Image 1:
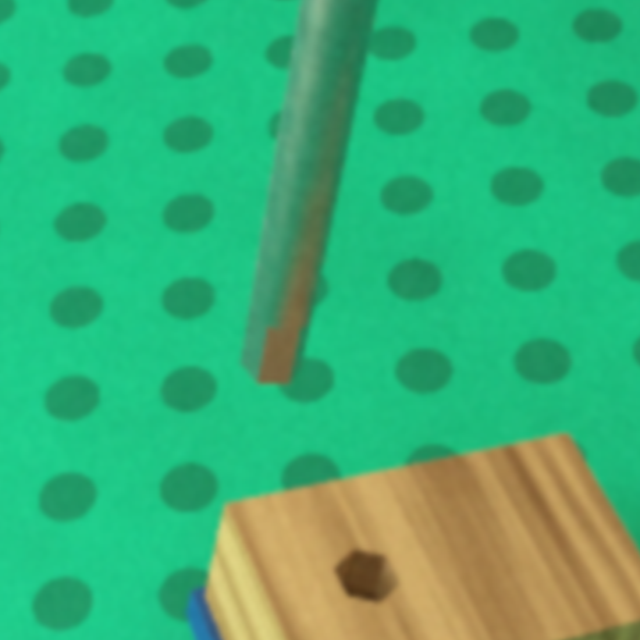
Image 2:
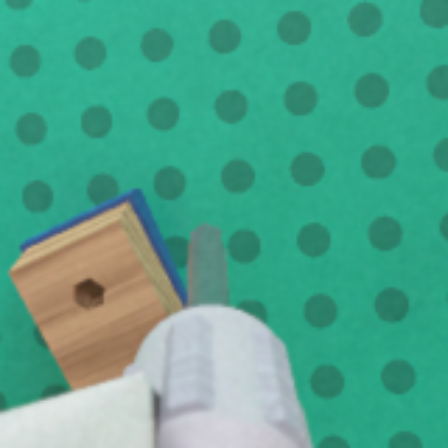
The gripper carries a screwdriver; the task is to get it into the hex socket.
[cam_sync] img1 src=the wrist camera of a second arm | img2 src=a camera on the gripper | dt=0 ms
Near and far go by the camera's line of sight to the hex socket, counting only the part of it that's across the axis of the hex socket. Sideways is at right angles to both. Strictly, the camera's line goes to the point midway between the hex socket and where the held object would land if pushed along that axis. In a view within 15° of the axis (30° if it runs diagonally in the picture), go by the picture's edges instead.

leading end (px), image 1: (270, 367)
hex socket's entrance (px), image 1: (366, 575)
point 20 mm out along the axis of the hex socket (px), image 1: (404, 469)
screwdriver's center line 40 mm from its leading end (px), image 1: (321, 98)
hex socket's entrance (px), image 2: (89, 294)
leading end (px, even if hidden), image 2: (206, 239)
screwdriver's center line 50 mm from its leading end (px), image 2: (208, 305)
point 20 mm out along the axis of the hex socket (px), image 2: (74, 323)
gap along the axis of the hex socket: 3.1 mm
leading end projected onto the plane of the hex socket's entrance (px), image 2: (207, 235)
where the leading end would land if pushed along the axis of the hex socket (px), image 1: (266, 384)
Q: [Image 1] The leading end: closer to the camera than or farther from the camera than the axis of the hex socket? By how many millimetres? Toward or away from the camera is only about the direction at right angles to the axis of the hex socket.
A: farther, 25.0 mm
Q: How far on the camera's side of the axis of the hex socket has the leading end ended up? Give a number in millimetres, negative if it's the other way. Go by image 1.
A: -25.0
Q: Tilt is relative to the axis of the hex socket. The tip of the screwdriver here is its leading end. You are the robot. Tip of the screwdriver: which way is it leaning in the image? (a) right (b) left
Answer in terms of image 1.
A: a
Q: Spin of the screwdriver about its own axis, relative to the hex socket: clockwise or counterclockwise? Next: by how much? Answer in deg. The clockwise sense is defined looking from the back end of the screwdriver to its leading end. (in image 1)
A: counterclockwise, 13°
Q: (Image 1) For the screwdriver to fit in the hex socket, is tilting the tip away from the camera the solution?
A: Yes
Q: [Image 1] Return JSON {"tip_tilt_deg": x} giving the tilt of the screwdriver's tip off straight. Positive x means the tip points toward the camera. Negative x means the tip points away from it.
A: {"tip_tilt_deg": 3}
